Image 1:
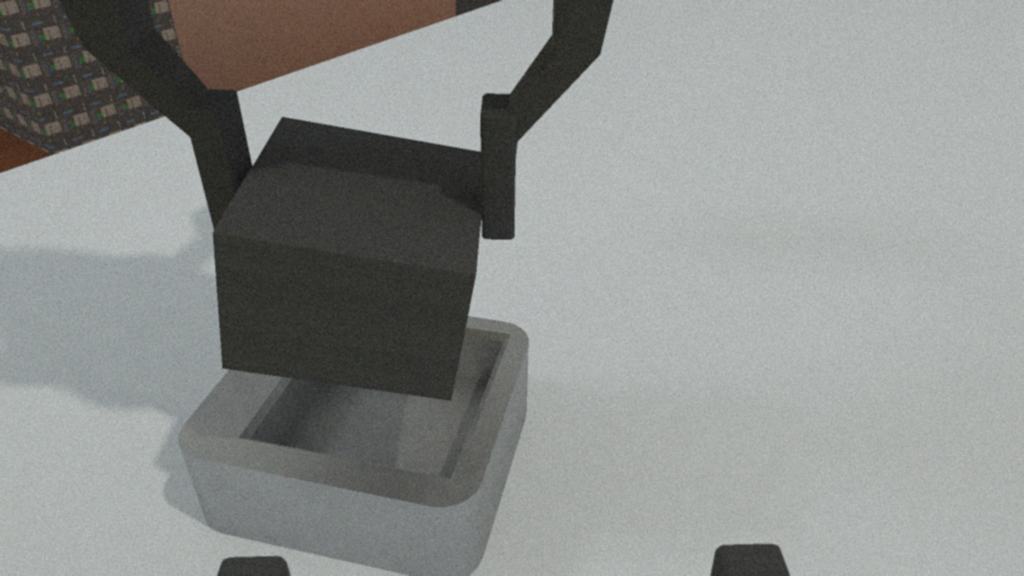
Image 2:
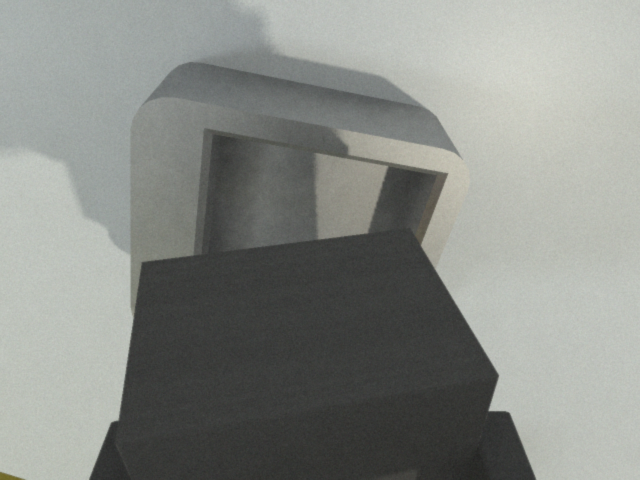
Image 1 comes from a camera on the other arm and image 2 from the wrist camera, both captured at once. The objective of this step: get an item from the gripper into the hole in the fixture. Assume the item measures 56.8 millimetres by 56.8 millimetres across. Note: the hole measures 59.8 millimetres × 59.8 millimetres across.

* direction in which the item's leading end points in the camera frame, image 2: [-0.19, -0.57, 0.80]
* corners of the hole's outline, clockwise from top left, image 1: (336, 310), (503, 337), (450, 473), (248, 434)

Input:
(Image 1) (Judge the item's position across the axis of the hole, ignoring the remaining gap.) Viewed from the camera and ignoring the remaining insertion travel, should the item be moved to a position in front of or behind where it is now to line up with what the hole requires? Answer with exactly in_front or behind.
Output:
behind

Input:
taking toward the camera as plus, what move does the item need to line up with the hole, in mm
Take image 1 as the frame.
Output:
-3.1 mm
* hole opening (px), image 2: (306, 252)
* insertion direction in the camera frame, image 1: [-0.01, 0.82, 0.58]

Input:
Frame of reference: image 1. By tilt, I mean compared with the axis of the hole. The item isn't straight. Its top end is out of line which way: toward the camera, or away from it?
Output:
toward

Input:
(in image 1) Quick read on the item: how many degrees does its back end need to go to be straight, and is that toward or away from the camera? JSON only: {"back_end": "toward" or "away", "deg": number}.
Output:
{"back_end": "away", "deg": 5}
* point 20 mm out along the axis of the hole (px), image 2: (306, 296)
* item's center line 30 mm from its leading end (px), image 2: (309, 448)
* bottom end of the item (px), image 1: (358, 313)
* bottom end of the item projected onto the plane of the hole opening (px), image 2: (291, 264)
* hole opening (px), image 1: (386, 381)
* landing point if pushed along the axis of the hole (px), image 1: (369, 391)

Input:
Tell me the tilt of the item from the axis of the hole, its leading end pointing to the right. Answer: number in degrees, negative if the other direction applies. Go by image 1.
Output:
-9

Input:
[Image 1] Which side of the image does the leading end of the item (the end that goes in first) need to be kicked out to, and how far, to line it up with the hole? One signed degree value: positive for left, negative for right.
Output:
-9°
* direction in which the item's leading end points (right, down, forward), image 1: [-0.19, 0.77, 0.61]

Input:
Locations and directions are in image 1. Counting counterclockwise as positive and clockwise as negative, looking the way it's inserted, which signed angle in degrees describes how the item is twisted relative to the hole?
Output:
13°

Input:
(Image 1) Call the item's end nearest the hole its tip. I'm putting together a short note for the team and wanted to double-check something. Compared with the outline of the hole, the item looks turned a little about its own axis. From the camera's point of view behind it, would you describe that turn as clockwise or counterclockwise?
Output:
Counterclockwise
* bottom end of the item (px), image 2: (287, 336)
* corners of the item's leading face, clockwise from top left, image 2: (141, 260), (409, 226), (391, 390), (188, 426)
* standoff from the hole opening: 29.8 mm

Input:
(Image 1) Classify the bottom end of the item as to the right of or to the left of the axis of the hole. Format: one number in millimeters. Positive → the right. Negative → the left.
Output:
-5.4

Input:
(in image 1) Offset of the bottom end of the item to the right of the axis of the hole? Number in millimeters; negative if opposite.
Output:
-5.4

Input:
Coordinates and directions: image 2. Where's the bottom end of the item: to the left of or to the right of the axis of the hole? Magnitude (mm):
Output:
left, 4.2 mm

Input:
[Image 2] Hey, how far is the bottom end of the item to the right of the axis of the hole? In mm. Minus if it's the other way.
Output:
-4.2
